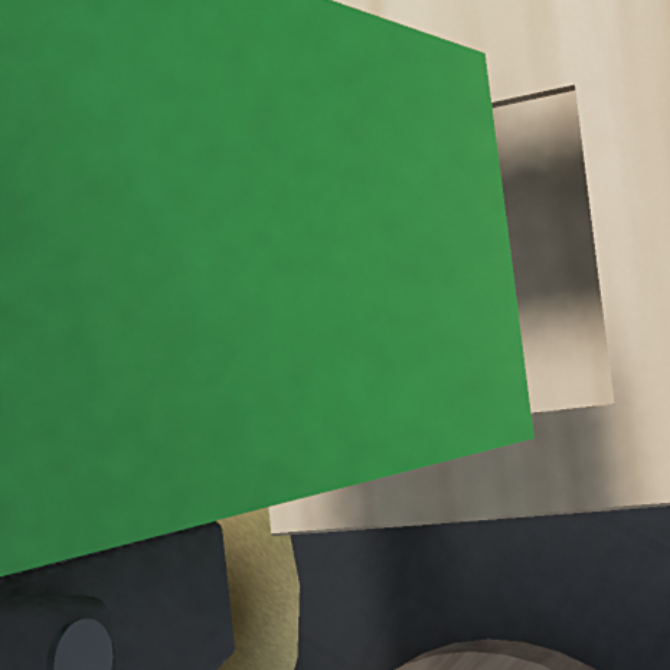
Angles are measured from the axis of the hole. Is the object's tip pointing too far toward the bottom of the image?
No
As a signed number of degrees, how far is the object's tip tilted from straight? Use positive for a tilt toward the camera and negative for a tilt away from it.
+6.4°
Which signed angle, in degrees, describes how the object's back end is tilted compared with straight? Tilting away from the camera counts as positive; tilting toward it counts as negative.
+6.4°
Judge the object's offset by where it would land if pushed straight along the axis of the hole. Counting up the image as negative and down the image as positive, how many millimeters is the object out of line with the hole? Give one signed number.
+1.3 mm
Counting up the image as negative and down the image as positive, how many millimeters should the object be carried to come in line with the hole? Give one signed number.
-1.3 mm
